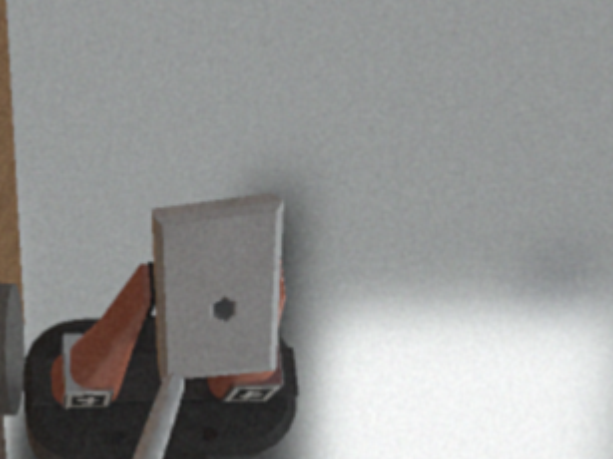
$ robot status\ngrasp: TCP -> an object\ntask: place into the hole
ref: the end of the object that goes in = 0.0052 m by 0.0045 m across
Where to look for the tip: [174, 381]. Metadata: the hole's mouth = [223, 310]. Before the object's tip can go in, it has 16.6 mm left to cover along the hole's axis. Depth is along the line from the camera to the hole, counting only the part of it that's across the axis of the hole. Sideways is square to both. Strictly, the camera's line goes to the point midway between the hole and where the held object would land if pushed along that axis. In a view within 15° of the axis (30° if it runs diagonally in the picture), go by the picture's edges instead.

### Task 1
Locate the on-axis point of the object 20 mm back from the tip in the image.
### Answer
[161, 419]

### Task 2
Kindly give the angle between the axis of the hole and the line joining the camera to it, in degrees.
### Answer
18

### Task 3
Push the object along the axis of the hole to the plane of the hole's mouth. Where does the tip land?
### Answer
[169, 357]

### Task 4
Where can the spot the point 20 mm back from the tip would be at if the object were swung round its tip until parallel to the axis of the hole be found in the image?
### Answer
[181, 417]

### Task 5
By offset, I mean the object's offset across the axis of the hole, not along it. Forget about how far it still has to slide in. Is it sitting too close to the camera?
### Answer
No

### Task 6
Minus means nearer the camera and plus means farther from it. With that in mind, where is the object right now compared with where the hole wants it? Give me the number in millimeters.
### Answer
+7 mm

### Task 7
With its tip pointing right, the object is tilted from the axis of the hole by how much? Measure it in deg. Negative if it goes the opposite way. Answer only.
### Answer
12

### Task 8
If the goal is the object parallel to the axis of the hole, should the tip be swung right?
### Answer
No
